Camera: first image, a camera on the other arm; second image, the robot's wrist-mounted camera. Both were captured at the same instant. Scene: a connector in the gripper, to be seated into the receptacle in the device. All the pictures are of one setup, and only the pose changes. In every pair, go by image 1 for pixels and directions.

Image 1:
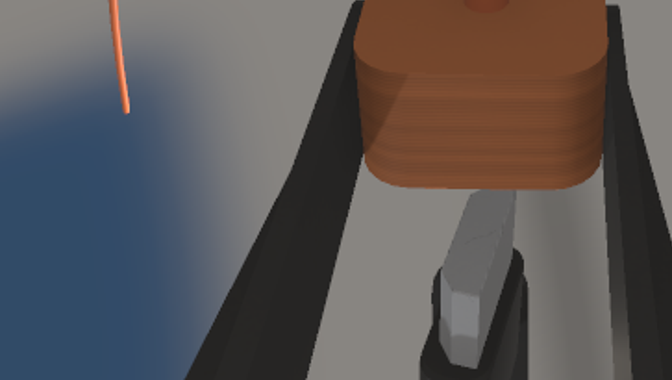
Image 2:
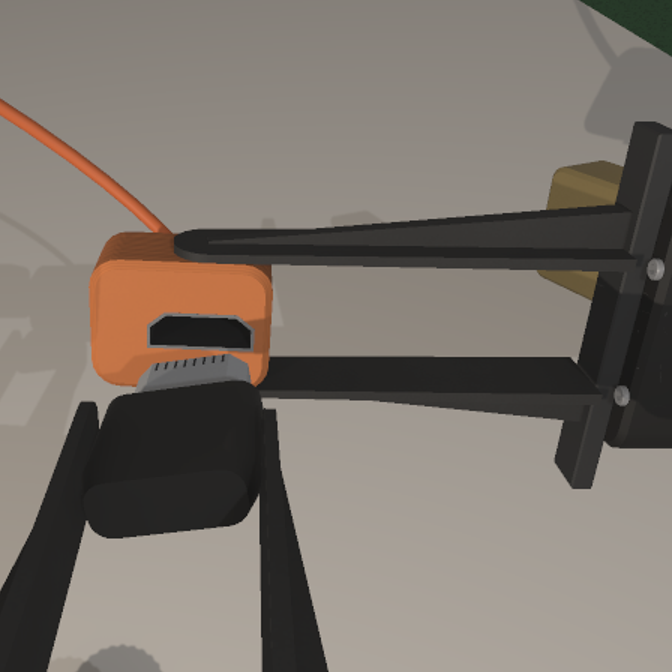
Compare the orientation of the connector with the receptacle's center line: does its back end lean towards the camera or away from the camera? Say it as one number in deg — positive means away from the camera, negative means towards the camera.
+2.3
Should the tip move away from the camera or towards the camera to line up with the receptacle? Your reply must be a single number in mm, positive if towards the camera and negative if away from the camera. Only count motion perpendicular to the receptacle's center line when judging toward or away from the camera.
+0.3
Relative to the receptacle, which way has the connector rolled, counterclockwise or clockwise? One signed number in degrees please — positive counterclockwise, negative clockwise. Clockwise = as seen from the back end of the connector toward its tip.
+11.8
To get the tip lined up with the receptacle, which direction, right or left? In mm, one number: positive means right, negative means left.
+2.0
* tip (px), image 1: [477, 234]
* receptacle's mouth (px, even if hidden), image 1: [488, 118]
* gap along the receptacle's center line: 24.1 mm

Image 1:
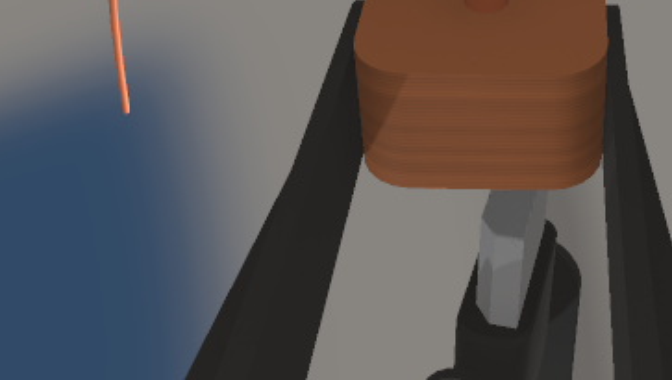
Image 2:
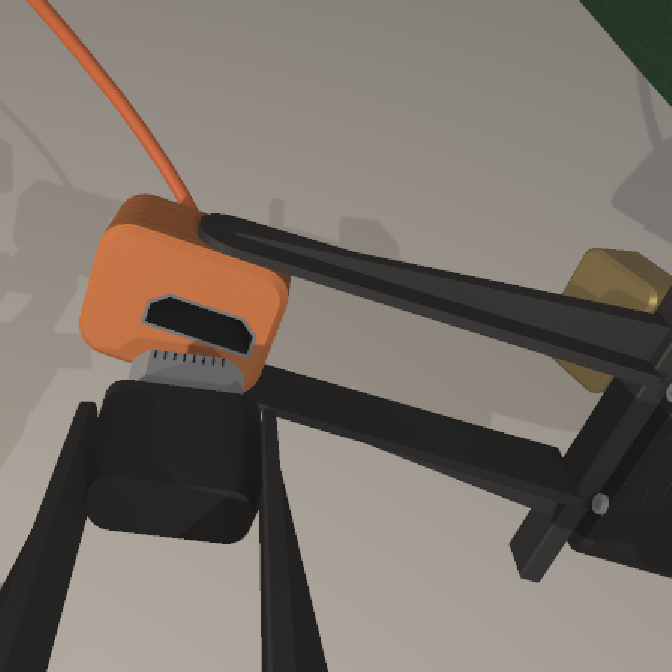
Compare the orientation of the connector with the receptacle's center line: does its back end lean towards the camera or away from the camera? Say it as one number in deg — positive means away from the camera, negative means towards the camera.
-4.1
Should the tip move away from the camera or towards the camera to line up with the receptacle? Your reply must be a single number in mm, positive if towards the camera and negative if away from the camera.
-0.5
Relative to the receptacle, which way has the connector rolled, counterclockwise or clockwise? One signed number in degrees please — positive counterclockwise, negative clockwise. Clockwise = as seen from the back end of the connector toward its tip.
+9.9
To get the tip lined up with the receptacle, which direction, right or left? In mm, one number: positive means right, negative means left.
-4.1
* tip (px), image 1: [516, 185]
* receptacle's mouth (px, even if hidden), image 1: [488, 118]
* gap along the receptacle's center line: 12.9 mm

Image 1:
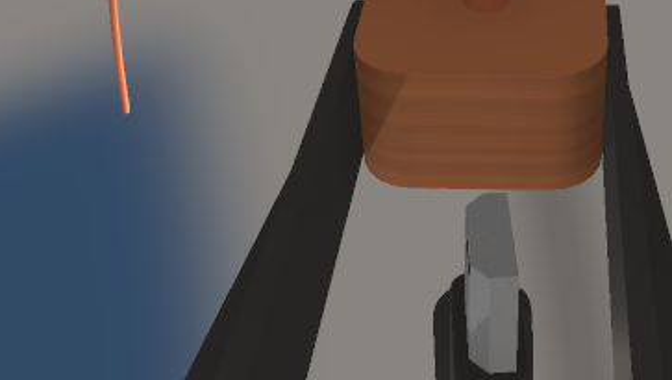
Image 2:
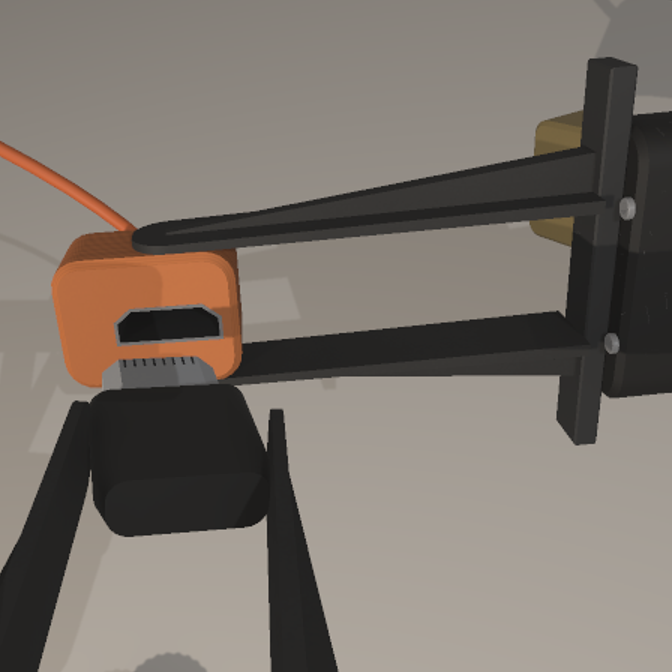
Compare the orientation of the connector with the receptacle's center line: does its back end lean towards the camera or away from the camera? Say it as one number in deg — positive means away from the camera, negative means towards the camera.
-11.3
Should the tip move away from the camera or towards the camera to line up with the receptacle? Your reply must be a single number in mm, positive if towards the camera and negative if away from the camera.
+0.2
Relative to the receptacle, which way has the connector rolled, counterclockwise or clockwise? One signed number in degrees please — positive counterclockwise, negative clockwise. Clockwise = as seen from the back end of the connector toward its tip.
-7.0
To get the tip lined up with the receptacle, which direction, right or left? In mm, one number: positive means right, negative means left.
0.0
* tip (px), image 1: [490, 232]
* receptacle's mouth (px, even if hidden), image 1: [488, 118]
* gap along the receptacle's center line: 23.6 mm

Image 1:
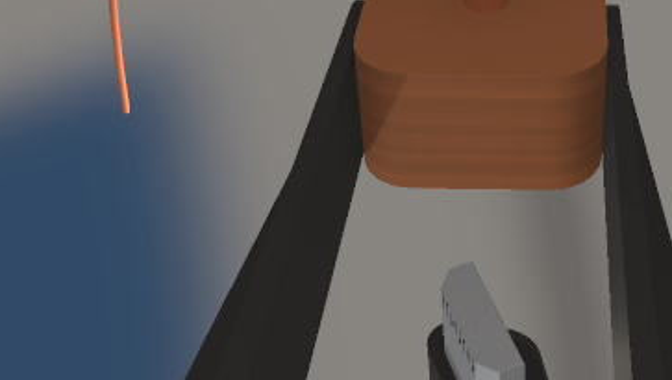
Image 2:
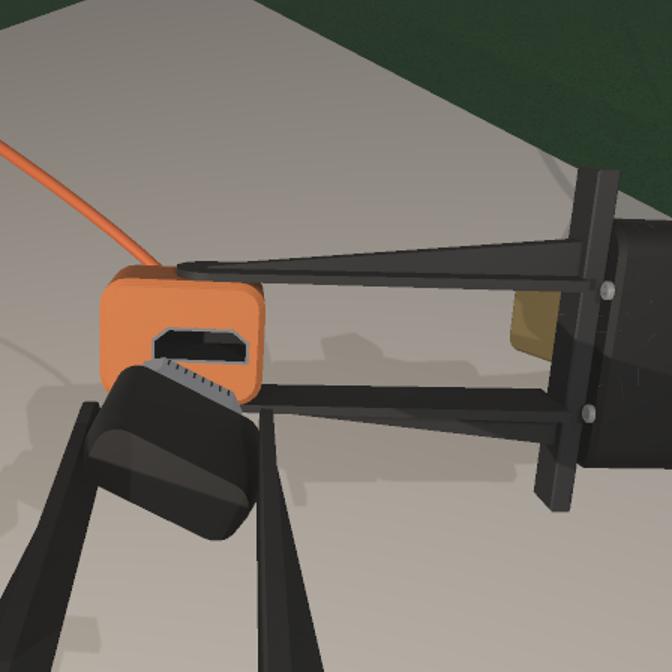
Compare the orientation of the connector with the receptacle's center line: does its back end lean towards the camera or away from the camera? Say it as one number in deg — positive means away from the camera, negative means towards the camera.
+1.5
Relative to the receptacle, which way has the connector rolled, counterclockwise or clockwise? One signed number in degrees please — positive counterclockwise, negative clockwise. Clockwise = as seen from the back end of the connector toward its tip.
-25.4
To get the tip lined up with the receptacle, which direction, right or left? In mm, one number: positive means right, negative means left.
+2.4
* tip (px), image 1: [477, 316]
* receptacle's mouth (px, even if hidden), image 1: [488, 118]
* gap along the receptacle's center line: 42.8 mm

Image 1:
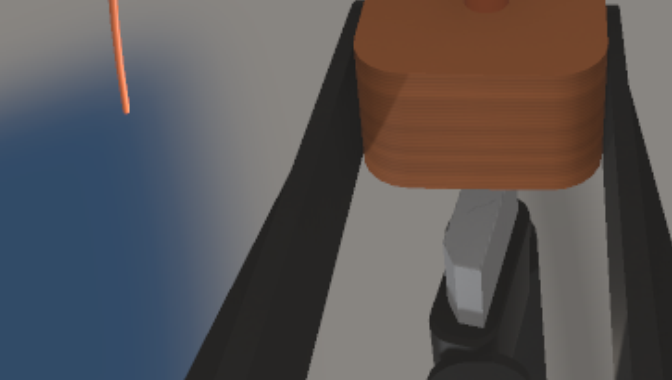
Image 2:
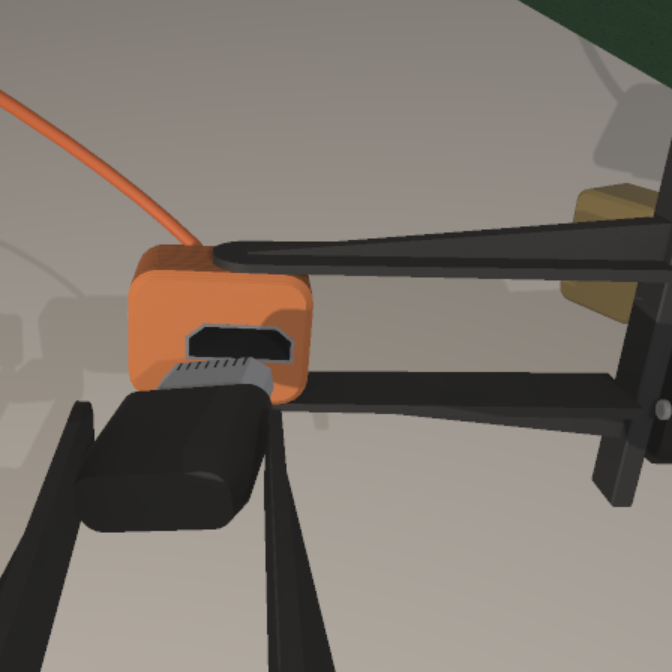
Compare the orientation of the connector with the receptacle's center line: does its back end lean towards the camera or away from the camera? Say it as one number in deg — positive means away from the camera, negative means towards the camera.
+10.7
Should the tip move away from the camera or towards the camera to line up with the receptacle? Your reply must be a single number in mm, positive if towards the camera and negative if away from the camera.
+4.7
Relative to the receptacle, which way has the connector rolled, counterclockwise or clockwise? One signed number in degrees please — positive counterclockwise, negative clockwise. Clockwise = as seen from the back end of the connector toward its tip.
+12.1
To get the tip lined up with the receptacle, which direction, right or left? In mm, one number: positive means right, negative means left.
+1.8
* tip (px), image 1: [478, 203]
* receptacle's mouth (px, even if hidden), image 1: [488, 118]
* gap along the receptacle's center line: 21.7 mm
